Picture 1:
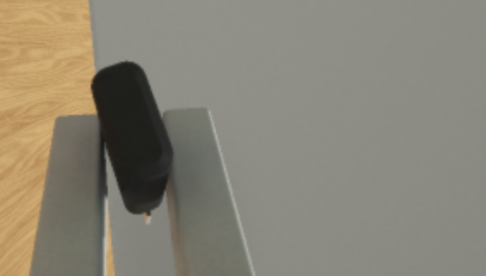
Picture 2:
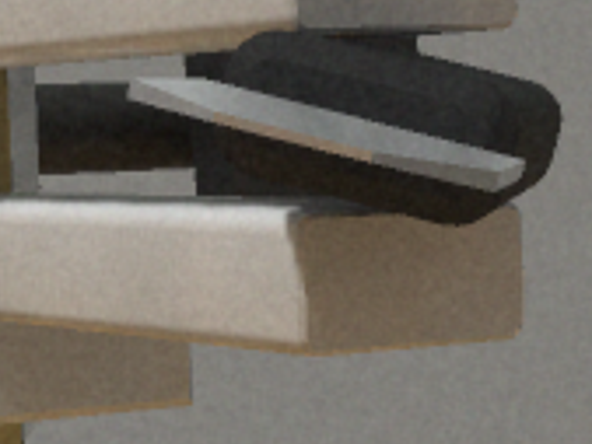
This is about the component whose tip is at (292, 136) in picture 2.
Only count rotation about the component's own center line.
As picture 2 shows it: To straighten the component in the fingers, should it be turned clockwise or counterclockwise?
Counterclockwise
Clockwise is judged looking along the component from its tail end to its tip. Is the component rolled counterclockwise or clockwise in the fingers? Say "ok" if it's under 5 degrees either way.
Counterclockwise
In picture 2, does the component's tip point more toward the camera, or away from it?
Toward
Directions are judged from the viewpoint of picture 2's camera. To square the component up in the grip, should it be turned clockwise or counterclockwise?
Counterclockwise
